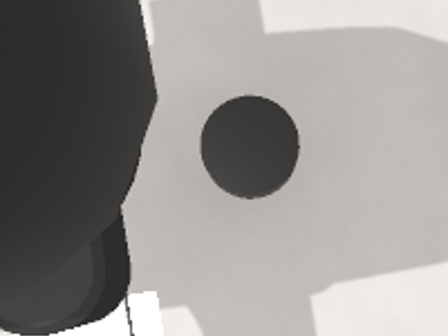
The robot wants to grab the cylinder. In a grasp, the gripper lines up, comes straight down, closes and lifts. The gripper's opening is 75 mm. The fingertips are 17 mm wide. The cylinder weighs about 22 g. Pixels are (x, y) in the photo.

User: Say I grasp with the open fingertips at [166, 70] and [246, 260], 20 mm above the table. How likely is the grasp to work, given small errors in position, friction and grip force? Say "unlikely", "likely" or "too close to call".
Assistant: too close to call
